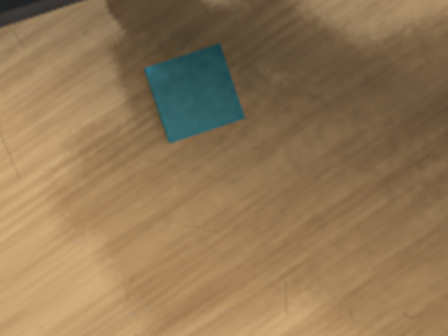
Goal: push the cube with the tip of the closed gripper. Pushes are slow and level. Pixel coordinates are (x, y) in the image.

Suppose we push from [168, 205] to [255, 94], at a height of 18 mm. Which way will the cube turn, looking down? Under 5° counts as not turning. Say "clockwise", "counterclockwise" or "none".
counterclockwise

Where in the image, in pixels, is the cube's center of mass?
[193, 93]

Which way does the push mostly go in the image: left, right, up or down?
up
